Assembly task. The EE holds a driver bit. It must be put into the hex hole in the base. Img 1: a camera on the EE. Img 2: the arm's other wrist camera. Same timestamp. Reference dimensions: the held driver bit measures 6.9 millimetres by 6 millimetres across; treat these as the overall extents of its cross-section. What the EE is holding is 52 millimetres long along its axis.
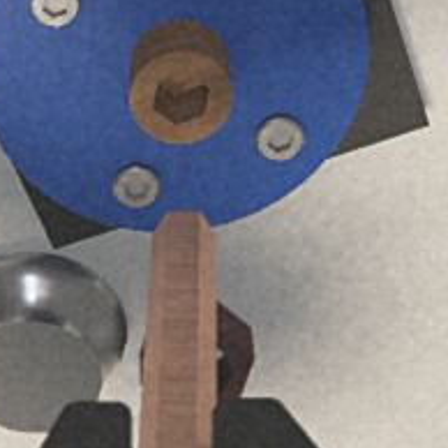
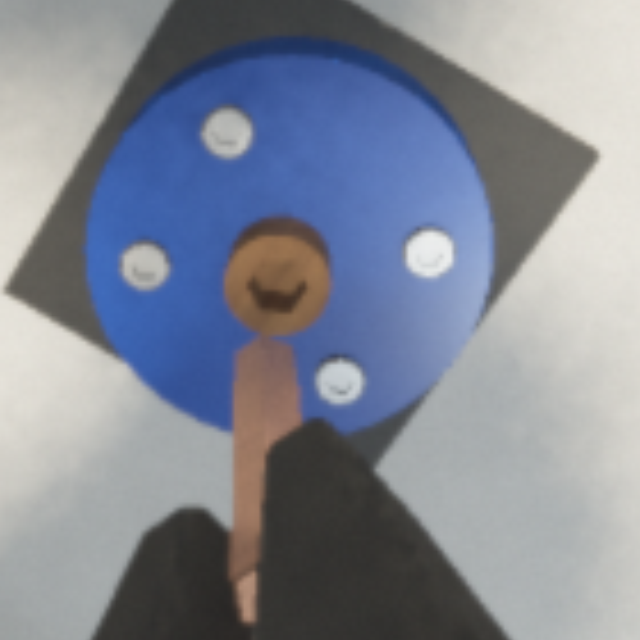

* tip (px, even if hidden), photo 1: [183, 233]
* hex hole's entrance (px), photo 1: [180, 98]
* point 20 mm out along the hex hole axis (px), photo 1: [185, 180]
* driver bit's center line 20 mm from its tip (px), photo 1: [180, 337]
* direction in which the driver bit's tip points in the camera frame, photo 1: [0.13, -0.57, 0.81]
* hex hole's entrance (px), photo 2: [277, 286]
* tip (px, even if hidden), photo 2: [266, 363]
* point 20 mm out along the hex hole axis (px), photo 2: [270, 340]
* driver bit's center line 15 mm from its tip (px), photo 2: [267, 416]
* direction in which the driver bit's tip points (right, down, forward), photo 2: [0.10, -0.35, 0.93]
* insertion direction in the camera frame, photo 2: [0.15, -0.36, 0.92]
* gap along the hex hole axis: 30 mm
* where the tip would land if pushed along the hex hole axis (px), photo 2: [276, 279]
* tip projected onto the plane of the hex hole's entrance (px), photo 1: [176, 104]

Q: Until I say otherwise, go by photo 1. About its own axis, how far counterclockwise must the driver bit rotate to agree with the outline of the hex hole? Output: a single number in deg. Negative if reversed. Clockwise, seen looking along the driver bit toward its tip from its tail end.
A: 20

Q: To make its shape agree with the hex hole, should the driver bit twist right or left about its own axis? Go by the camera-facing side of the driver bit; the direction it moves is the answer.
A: left

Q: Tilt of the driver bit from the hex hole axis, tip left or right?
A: right

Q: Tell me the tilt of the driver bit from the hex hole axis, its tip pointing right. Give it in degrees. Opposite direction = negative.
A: 2

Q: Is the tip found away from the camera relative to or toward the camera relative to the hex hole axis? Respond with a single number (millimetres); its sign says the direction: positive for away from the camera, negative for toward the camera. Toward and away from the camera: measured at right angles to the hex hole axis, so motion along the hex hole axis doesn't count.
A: 1

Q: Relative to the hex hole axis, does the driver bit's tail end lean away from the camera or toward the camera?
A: toward

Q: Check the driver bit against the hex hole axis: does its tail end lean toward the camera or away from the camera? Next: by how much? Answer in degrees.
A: 2 degrees toward
